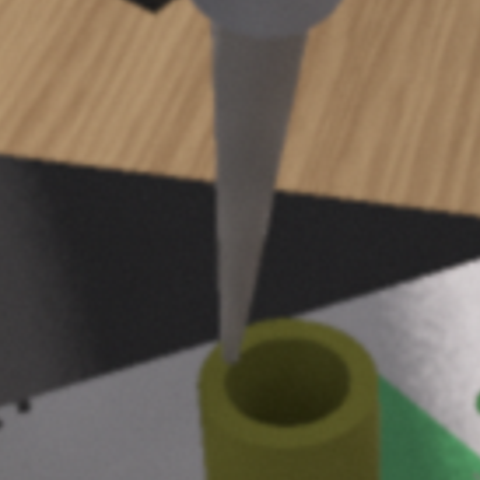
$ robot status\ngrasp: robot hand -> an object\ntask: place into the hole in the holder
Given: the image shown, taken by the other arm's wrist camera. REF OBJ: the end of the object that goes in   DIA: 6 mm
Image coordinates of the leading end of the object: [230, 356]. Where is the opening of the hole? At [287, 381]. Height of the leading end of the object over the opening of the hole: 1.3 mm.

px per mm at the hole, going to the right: 14.0
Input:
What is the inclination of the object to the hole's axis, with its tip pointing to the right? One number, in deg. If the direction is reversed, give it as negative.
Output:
-4.8
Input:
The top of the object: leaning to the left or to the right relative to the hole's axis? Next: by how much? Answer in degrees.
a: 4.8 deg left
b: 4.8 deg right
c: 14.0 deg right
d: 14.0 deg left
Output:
b
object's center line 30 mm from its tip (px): [251, 118]
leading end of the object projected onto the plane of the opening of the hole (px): [231, 368]
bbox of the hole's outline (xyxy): [224, 337, 351, 427]
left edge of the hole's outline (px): [224, 384]
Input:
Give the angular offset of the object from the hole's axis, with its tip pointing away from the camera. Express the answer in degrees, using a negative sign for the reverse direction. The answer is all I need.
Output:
+18.2
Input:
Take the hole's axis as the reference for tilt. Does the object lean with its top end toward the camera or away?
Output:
toward
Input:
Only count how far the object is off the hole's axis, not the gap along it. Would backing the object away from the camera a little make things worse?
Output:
Yes
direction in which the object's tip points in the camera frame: [-0.02, 0.57, 0.82]
